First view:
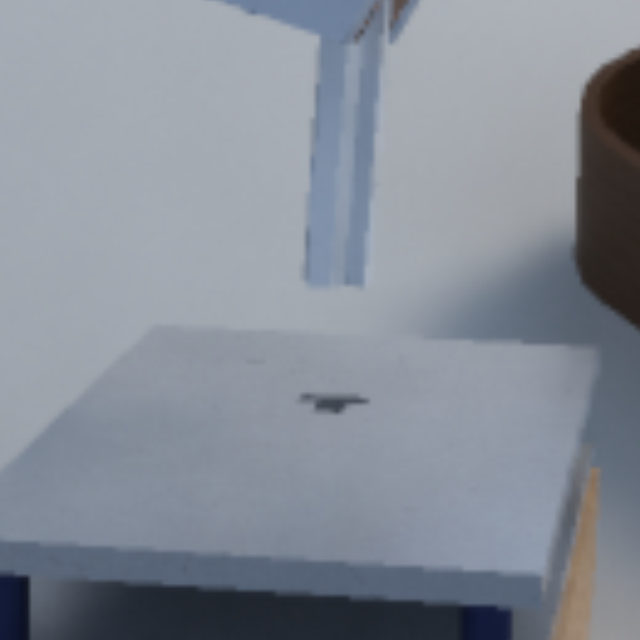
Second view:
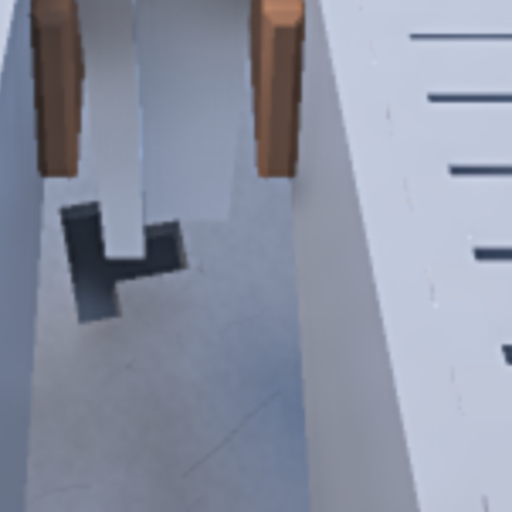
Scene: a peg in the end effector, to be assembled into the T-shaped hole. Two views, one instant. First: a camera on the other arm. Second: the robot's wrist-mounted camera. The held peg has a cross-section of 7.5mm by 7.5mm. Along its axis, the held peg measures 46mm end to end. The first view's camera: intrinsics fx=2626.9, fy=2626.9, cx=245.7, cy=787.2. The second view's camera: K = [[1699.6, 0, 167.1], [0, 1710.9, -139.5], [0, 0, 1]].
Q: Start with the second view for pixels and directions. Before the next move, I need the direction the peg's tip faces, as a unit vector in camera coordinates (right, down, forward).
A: [0.00, 0.48, 0.88]
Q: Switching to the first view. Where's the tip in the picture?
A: (329, 285)
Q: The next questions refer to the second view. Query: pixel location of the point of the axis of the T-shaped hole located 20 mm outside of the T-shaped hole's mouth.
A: (149, 166)
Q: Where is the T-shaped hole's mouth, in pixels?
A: (126, 254)
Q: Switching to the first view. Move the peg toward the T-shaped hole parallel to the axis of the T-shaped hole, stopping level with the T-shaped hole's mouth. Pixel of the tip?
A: (325, 406)
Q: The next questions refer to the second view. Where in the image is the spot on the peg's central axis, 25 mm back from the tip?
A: (167, 41)
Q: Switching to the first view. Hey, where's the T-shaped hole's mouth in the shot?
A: (331, 404)
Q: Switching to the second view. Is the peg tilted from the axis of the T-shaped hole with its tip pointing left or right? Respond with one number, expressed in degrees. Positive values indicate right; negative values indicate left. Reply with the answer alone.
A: 5
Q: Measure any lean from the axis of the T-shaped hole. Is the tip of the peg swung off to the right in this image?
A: Yes.
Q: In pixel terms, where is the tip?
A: (167, 197)
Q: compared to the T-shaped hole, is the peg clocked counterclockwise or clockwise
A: clockwise
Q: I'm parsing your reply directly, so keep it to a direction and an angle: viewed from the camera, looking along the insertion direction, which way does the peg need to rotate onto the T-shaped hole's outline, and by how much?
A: counterclockwise 11°
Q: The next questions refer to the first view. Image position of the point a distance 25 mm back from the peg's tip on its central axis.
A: (344, 61)
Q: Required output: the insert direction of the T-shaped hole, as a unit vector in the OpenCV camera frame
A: [-0.01, 0.93, 0.37]
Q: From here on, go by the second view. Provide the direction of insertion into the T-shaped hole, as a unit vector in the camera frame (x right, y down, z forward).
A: [-0.09, 0.46, 0.88]
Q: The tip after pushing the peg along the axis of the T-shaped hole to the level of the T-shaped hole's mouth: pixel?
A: (149, 256)
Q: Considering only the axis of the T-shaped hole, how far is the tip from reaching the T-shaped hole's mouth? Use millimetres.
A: 14.3 mm
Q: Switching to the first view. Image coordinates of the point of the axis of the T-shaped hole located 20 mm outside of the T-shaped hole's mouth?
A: (335, 233)
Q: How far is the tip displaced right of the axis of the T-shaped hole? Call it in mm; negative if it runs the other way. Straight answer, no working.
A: -0.6
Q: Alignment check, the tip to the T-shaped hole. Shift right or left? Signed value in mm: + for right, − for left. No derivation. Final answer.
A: 0.6
